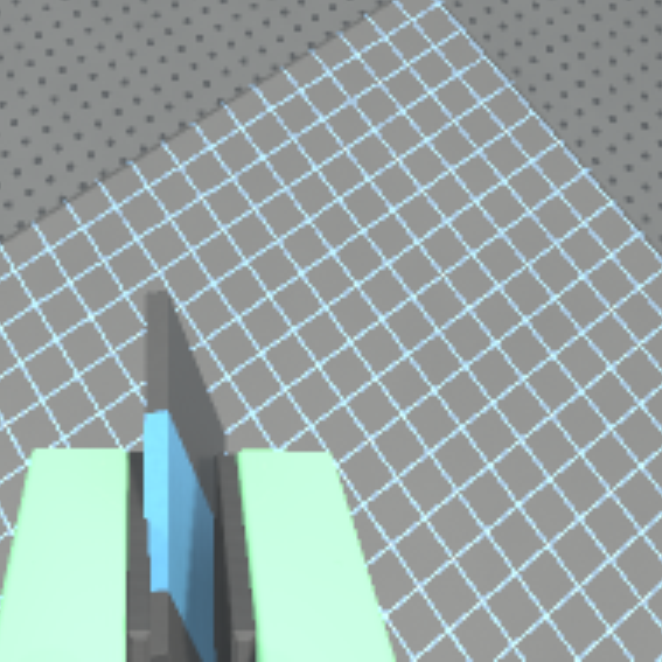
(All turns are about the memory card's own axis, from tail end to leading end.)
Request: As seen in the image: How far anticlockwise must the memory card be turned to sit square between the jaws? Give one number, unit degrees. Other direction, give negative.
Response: -16
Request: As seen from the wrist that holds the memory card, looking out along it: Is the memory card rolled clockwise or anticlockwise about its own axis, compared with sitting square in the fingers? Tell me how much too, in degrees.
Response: anticlockwise, 16 deg
